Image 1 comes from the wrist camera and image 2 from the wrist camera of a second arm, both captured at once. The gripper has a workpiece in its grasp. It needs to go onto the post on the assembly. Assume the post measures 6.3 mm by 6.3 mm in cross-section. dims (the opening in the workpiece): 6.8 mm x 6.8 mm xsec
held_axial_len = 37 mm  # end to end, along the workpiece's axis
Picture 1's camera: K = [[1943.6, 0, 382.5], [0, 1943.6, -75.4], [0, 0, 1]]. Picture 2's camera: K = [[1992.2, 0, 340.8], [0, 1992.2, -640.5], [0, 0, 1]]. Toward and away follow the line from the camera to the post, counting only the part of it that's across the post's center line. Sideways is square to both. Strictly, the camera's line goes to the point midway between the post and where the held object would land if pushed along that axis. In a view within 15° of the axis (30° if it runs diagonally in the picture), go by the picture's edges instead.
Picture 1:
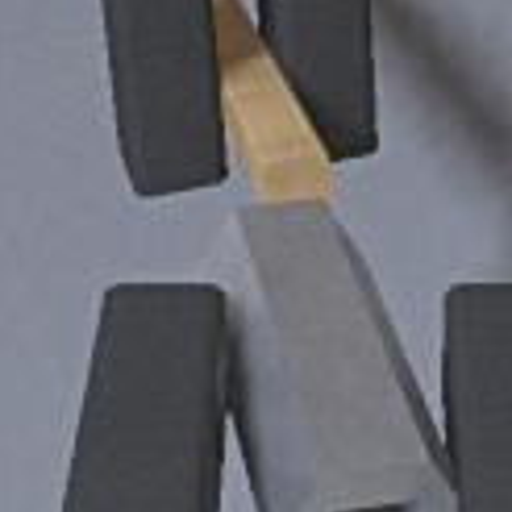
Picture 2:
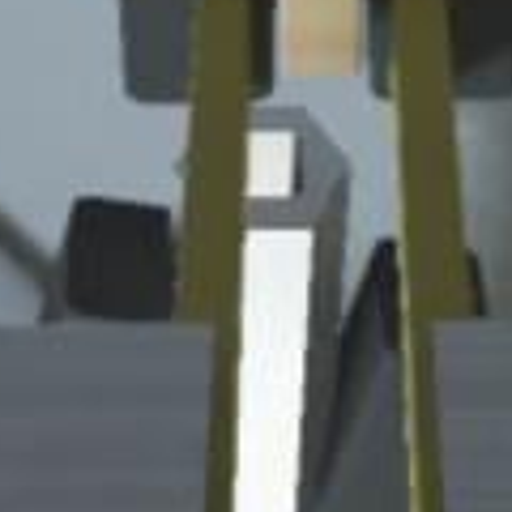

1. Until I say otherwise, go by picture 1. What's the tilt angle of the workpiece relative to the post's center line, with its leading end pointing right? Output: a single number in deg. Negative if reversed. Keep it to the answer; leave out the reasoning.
+3
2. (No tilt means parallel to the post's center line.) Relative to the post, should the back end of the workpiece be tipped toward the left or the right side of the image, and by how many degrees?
Toward the right side, 3 degrees
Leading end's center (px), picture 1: (278, 265)
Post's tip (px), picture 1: (298, 187)
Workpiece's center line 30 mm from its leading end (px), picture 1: (353, 478)
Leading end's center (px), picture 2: (261, 163)
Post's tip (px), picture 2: (321, 45)
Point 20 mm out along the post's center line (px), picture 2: (322, 221)
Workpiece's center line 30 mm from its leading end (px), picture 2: (250, 404)
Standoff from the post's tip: 1.29 cm
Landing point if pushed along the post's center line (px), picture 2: (259, 47)
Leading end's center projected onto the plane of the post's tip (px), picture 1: (245, 195)
